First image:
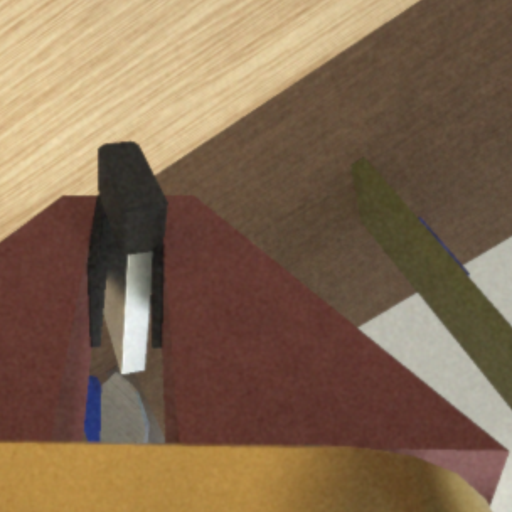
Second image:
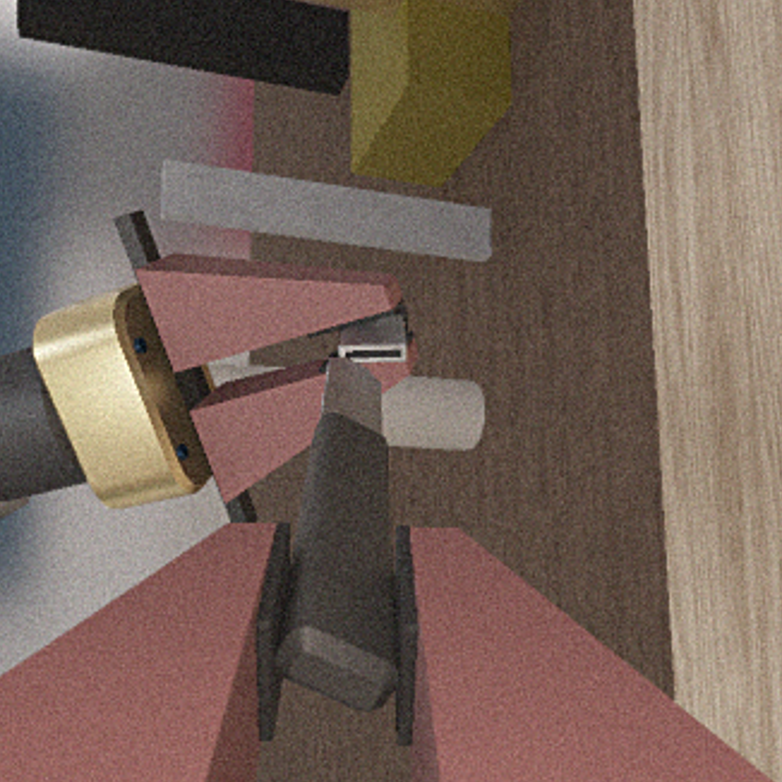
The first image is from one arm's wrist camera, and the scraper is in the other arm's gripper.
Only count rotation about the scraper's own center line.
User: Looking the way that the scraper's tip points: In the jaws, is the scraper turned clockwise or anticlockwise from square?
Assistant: Clockwise

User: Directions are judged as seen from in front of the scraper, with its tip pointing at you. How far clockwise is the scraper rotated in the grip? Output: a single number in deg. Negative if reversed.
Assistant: -26
